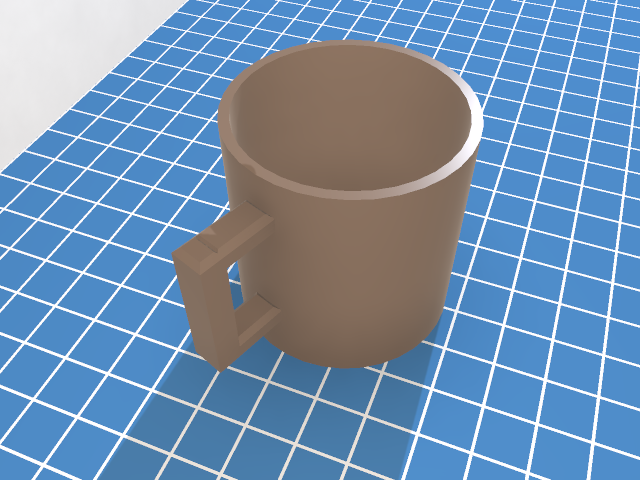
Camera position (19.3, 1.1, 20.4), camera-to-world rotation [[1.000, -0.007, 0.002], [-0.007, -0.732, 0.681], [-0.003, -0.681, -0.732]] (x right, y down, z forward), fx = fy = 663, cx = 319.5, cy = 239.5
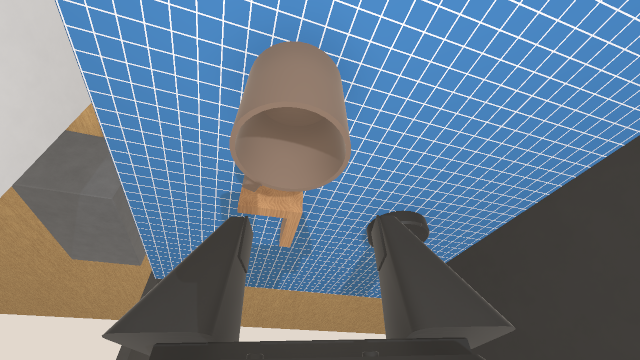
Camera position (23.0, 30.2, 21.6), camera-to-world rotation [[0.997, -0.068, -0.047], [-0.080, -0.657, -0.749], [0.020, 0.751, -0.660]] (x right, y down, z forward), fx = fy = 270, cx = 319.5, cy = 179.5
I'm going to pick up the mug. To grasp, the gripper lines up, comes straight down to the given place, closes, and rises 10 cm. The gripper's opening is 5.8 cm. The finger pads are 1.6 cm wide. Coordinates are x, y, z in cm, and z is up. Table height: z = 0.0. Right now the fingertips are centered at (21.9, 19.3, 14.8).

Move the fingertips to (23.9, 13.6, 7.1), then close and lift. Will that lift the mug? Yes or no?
No

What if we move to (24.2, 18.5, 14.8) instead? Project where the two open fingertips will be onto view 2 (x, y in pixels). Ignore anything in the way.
(301, 230) and (418, 229)

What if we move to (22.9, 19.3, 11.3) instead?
(278, 169) and (383, 169)

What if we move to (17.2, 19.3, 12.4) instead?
(171, 192) and (280, 191)

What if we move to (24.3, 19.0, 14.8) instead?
(303, 225) and (424, 224)
